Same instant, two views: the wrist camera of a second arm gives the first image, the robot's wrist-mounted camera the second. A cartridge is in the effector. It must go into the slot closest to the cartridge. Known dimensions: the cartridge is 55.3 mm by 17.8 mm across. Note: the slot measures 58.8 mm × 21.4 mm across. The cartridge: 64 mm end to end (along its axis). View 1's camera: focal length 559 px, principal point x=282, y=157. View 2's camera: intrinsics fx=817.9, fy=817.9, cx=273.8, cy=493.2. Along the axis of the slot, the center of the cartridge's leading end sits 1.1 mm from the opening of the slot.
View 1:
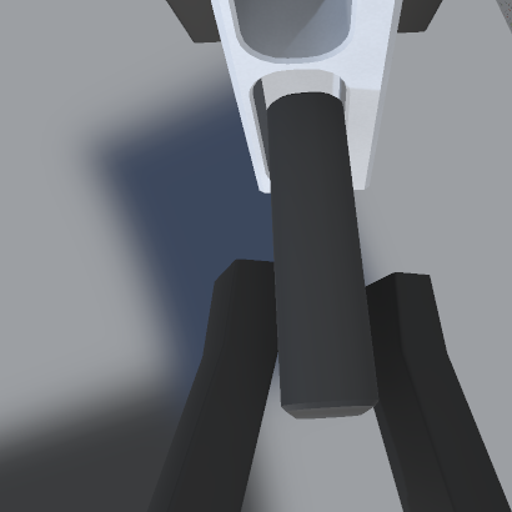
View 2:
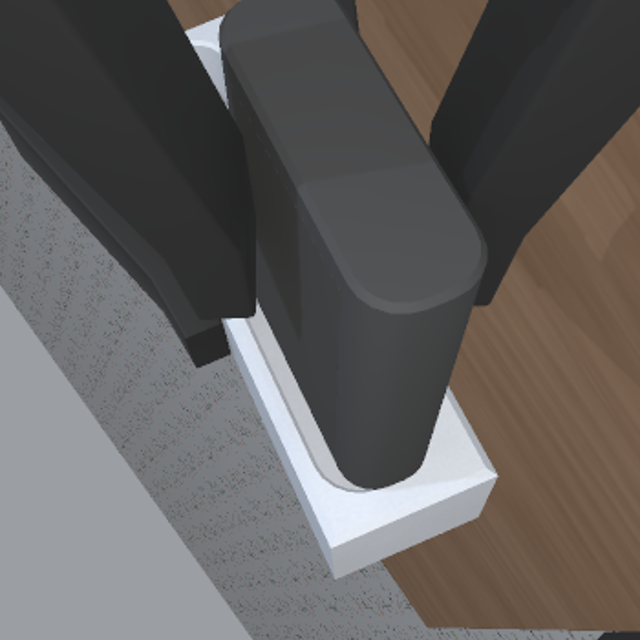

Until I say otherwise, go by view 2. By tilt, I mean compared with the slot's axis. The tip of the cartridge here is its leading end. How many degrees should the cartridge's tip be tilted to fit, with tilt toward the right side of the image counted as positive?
2°
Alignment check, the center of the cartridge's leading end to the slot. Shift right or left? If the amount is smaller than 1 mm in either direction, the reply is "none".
left
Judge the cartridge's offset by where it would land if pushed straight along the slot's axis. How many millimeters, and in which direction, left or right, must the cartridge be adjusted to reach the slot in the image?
2.3 mm, left
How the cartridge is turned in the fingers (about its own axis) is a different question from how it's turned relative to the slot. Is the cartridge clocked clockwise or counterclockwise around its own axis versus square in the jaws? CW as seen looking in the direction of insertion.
counterclockwise
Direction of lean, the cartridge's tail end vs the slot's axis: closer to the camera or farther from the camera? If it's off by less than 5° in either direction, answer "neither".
neither
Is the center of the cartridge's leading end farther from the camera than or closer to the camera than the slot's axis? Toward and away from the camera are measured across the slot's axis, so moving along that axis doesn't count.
closer
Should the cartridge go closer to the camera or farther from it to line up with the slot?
Farther
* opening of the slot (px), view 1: x=302, y=138
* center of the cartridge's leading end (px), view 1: x=307, y=148
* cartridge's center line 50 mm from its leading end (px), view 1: x=323, y=344
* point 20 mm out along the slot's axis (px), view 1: x=304, y=209
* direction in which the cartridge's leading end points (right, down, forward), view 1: [-0.05, -0.89, 0.45]
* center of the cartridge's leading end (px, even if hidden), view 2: x=336, y=367
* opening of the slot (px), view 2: x=324, y=357
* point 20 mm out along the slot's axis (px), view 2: x=320, y=305
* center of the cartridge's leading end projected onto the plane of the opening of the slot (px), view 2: x=336, y=369
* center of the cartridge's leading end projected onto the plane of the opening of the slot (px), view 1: x=307, y=144
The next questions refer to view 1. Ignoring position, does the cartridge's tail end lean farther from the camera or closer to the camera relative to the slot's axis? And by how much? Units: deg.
0°
